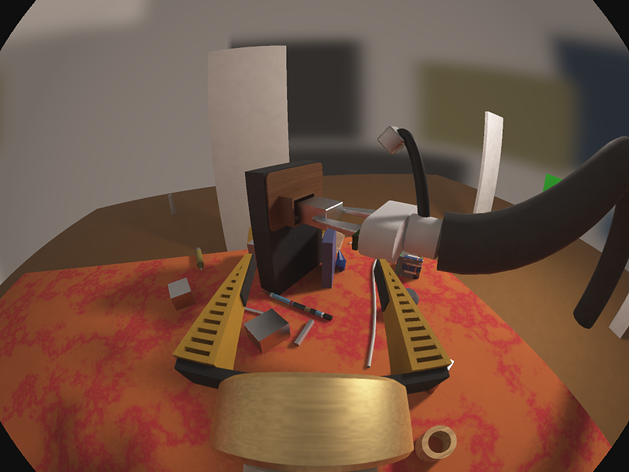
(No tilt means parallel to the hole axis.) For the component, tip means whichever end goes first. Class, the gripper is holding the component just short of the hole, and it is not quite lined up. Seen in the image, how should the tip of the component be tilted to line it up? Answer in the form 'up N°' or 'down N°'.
down 2.6°
